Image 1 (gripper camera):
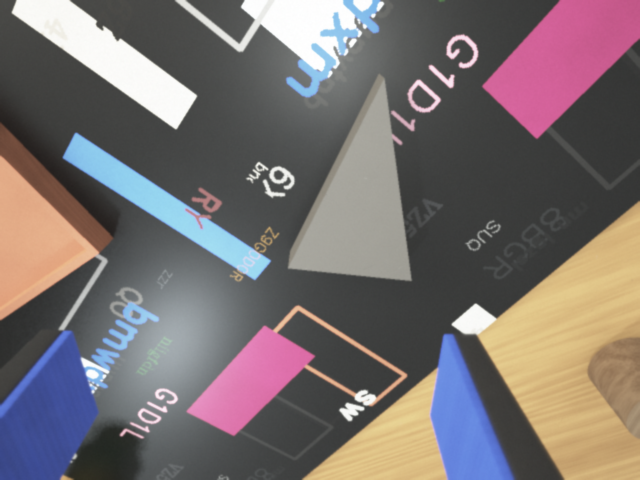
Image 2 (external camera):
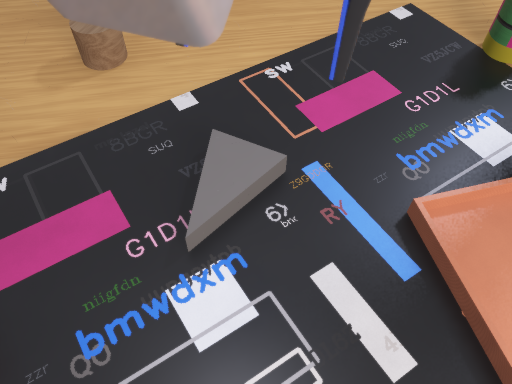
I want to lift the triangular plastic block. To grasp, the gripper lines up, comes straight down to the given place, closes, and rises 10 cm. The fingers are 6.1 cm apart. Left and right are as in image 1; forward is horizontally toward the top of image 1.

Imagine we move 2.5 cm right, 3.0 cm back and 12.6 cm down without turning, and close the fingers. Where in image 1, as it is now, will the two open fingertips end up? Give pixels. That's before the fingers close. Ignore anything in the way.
(287, 225) and (417, 226)

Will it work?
Yes

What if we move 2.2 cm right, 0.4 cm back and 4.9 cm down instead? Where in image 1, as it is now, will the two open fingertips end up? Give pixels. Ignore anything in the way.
(254, 255) and (470, 257)

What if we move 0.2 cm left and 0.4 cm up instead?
(63, 388) and (427, 391)
